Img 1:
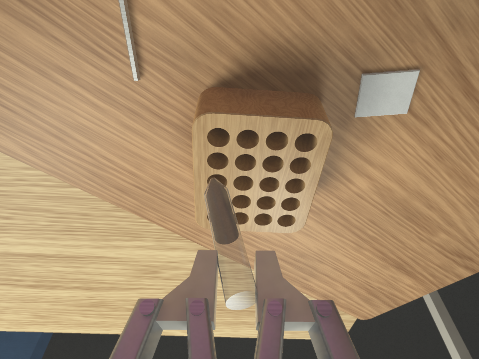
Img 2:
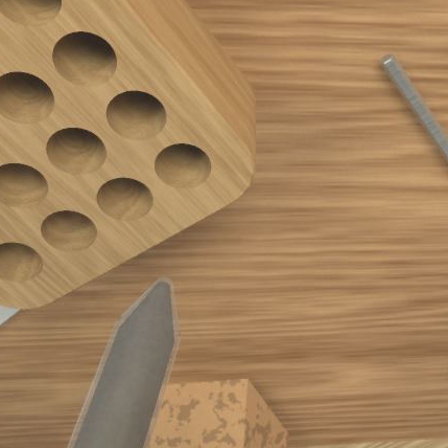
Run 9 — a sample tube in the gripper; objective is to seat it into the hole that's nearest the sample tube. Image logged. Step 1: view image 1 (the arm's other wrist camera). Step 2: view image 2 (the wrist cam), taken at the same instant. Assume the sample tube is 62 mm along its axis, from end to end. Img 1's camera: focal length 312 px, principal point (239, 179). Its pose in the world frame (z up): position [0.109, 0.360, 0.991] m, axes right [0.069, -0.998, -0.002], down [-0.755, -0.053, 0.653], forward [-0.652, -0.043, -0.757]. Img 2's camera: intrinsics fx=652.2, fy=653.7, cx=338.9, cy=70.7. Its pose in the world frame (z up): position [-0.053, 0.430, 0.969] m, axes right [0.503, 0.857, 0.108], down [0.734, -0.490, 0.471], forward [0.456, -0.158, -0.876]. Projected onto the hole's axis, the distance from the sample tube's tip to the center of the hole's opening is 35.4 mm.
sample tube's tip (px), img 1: (213, 179)
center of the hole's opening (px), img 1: (218, 137)
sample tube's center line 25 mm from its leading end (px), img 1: (222, 218)
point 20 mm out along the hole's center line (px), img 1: (216, 159)
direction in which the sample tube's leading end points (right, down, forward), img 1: [-0.22, -0.63, 0.74]
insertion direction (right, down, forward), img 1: [0.00, -0.65, 0.76]
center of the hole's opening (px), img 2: (183, 166)
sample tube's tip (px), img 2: (164, 281)
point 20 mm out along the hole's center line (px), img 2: (172, 226)
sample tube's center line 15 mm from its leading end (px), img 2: (138, 360)
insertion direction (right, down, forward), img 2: [-0.11, -0.47, 0.88]
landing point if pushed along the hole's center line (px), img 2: (184, 164)
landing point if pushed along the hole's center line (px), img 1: (217, 138)
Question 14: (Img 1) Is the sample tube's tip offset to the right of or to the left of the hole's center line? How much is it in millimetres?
left, 0.6 mm
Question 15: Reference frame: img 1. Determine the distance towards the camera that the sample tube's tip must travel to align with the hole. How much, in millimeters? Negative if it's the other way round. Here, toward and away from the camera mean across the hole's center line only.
0.3
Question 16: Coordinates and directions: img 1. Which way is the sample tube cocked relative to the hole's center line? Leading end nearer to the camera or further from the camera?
further
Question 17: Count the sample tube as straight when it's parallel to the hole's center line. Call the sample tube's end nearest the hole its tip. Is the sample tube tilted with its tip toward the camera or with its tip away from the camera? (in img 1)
It's tilted 2° with its tip away from the camera.
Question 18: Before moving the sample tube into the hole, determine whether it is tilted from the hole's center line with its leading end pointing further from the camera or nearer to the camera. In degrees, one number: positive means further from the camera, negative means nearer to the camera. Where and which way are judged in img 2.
-10
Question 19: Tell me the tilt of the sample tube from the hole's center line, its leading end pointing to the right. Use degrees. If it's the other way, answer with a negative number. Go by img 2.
8
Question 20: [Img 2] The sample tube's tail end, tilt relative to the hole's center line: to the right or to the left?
left
